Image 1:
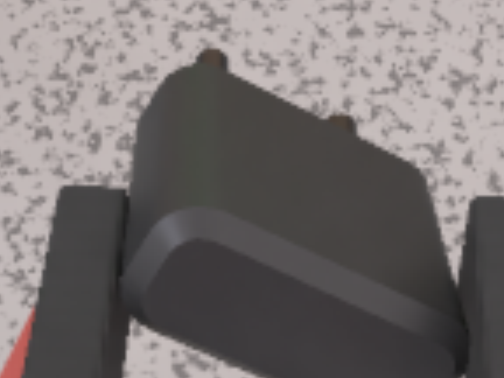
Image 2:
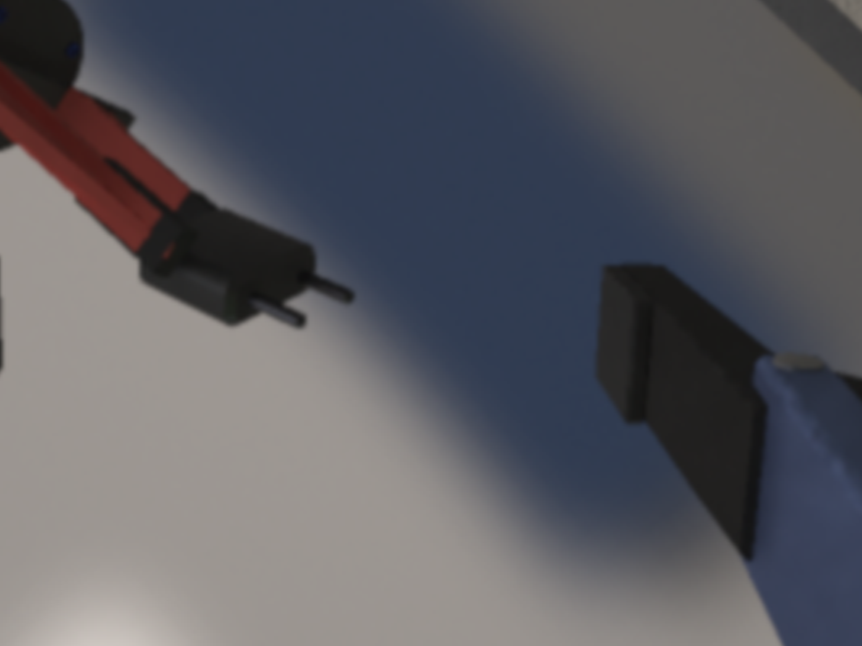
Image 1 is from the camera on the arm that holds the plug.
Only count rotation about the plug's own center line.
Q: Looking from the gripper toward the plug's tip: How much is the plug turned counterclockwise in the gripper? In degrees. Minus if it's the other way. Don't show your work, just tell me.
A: -29
